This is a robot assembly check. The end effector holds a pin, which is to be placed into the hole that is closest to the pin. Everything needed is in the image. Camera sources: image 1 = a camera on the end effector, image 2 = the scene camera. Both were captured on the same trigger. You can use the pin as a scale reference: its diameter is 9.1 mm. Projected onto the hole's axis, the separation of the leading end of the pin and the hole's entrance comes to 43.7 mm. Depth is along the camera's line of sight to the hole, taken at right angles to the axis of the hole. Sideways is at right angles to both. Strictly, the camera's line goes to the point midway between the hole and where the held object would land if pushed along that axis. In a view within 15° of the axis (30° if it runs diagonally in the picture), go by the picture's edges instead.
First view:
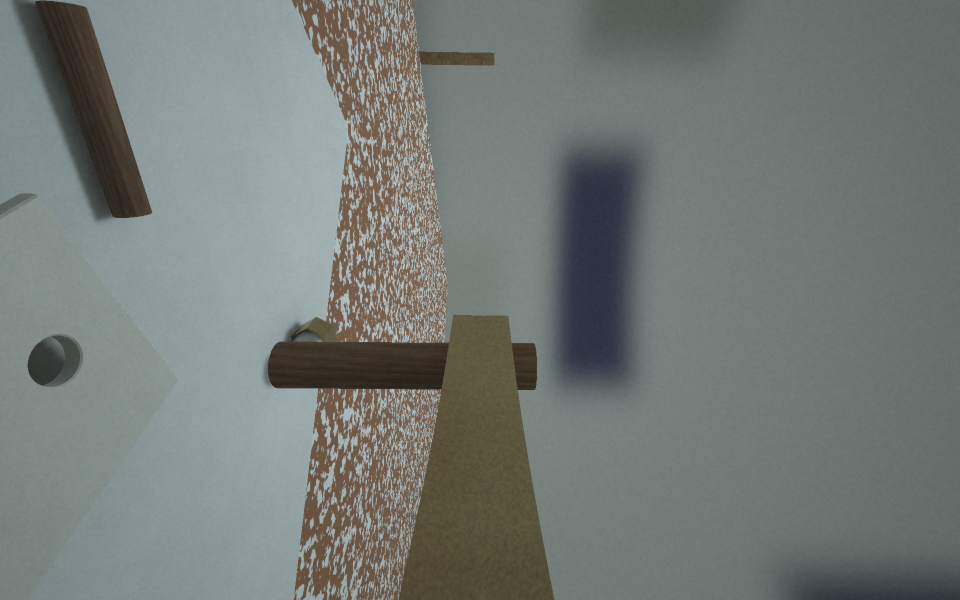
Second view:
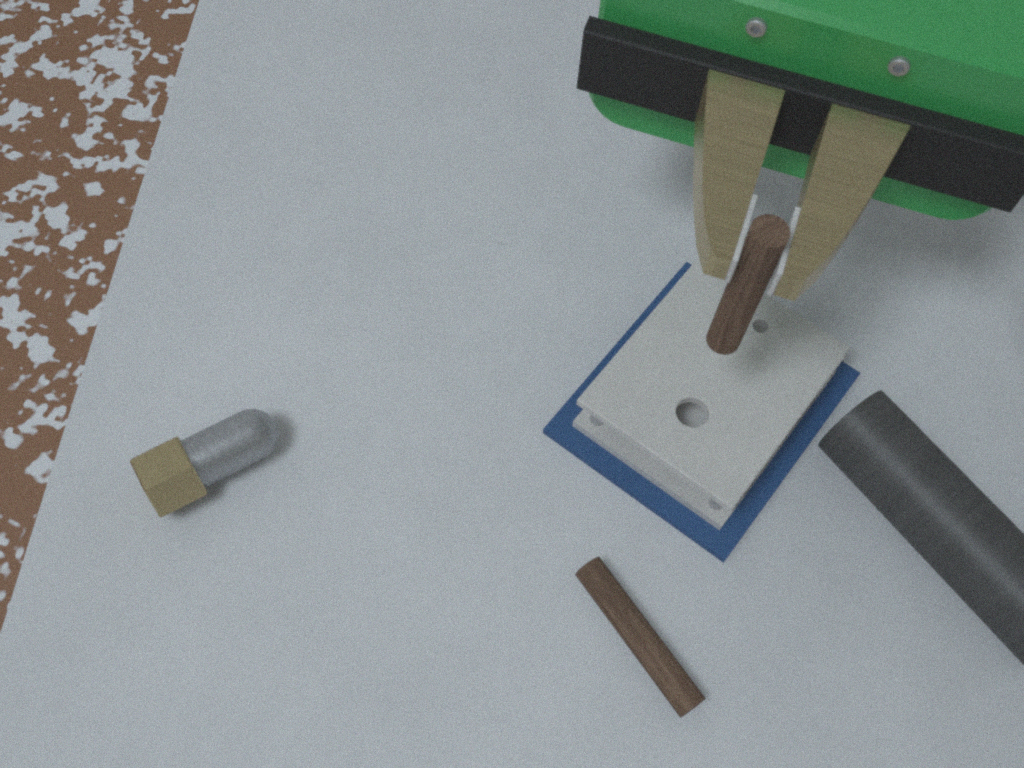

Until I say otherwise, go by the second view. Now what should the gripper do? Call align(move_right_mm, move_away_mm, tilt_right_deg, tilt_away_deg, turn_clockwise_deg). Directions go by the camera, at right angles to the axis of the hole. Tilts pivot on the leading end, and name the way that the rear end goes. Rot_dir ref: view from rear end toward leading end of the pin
align(0.0, -0.1, 0, 0, 0)
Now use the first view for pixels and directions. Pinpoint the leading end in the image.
(279, 364)
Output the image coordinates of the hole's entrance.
(57, 361)
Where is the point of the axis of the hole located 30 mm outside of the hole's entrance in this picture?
(210, 363)
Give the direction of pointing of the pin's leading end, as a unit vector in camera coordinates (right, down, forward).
[-1.00, -0.01, 0.00]
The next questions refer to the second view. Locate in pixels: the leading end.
(722, 339)
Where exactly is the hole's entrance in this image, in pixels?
(692, 411)
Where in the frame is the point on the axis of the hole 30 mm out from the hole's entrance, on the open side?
(712, 364)
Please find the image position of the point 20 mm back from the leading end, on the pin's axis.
(740, 300)
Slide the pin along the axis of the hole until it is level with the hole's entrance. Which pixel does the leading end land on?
(692, 411)
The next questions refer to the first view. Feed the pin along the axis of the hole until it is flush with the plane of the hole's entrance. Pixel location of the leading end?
(56, 361)
